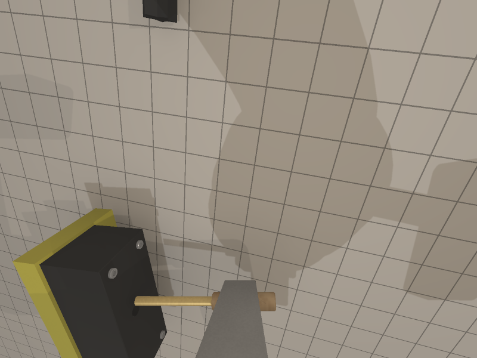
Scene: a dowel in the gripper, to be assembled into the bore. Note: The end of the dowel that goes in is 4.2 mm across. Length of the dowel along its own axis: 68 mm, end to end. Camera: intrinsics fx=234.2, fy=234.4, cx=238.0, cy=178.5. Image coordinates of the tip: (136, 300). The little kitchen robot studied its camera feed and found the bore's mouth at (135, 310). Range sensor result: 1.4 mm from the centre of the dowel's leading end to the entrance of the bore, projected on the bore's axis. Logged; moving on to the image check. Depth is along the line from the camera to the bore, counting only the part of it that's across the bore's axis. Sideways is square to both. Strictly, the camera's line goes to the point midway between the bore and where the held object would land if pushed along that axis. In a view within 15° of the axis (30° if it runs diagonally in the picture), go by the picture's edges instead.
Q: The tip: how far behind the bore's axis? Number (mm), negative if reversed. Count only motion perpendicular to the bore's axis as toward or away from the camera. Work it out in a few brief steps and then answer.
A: Tip at (136, 300), bore at (135, 310)
Gap along the axis ≈ 1.4 mm
Pushed straight in, it lands at (134, 300)
Its miss has a component of 4.8 px toward the viewer
Scale that way ≈ 1.08 px/mm
Offset = 4.8 / 1.08 = 4.4 mm
Final answer: -4.4
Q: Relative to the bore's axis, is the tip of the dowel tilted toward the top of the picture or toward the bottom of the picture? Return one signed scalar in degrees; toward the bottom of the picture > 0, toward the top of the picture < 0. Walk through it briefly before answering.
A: Tip at (136, 300)
50 mm back along its center line: (238, 301)
If it were straight, that would be at (236, 316)
The difference has a component of 15.5 px toward the top of the picture
At about 2.48 px/mm, that's 15.5 / 2.48 = 6.2 mm
Its back end leans asin(6.2 / 50) = 7° that way, so its tip points toward the bottom of the picture
Final answer: 7
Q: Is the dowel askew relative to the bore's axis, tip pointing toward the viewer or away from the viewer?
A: Toward
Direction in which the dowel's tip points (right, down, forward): [-1.00, 0.04, 0.08]
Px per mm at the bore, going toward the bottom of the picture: 2.4
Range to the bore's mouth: 14.3 cm
